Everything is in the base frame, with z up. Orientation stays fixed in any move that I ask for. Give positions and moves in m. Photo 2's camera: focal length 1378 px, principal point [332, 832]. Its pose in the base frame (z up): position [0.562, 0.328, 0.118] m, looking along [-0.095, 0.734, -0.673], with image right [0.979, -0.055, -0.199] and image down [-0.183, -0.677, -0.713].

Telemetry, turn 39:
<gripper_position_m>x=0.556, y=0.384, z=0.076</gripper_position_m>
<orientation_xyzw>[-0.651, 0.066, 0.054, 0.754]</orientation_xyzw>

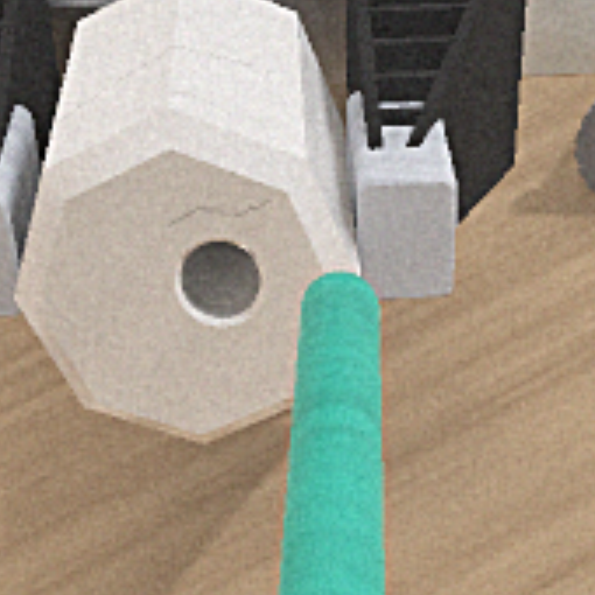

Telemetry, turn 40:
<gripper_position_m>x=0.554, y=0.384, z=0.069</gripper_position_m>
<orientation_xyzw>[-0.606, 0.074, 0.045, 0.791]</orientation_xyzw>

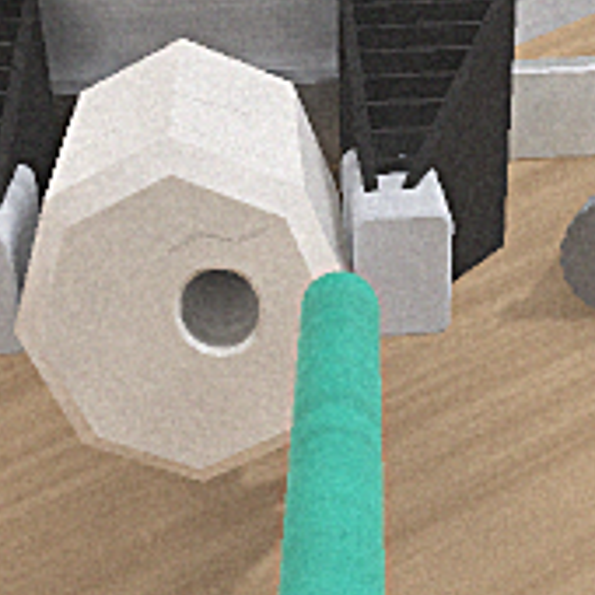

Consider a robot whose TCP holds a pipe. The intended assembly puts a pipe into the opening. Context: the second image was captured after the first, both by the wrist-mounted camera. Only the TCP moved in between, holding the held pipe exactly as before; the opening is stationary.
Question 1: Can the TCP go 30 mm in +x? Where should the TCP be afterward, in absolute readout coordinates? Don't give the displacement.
x=0.584, y=0.384, z=0.069

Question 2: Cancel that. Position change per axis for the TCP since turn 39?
x=-0.002, y=0.000, z=-0.007
